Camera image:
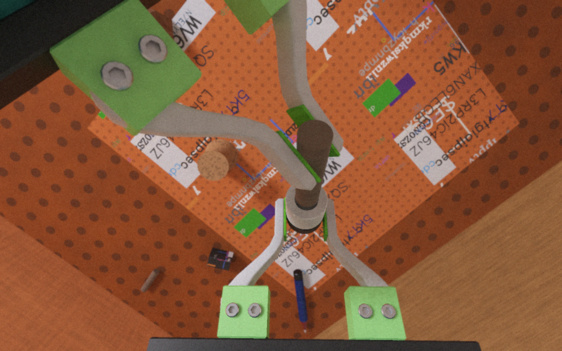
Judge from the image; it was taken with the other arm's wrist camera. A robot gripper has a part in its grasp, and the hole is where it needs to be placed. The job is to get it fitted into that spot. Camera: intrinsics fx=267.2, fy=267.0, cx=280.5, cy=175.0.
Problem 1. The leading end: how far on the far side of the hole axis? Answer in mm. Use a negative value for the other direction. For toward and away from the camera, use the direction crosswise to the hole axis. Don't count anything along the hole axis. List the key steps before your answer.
Leading end at (306, 196), hole at (306, 199)
Gap along the axis ≈ 3.0 mm
Pushed straight in, it lands at (306, 199)
Its miss has a component of 0.0 px closer to the camera
Scale that way ≈ 2.36 px/mm
Offset = 0.0 / 2.36 = 0.0 mm
So: 0.0
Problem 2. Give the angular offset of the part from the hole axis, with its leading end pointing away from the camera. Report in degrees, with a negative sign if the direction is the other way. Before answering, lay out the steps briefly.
If it were straight, the part would be seen about 22° from end-on
It's seen about 22° from end-on
Its back end leans 22 - 22 = 0°
So: 0
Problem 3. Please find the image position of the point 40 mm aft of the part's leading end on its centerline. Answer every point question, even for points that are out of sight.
(314, 136)
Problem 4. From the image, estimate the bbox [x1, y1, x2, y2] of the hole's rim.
[294, 188, 318, 210]
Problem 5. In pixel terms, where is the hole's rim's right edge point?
(318, 200)
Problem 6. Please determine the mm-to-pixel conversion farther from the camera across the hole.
2.4
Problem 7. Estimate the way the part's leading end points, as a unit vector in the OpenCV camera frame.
[0.04, 0.44, 0.89]
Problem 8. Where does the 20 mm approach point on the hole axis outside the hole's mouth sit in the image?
(309, 176)
